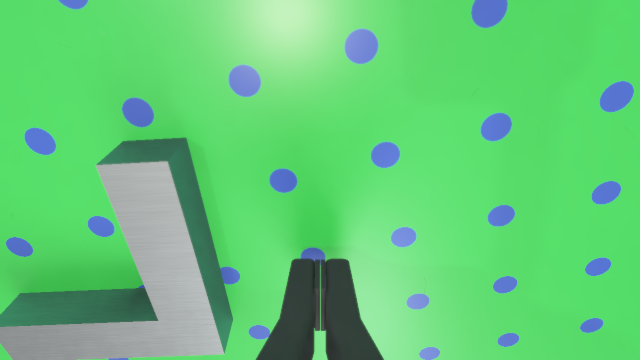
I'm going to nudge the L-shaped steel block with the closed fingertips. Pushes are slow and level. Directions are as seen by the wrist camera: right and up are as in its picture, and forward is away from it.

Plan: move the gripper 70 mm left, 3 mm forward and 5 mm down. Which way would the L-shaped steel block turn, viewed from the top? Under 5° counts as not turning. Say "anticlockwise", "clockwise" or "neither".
neither
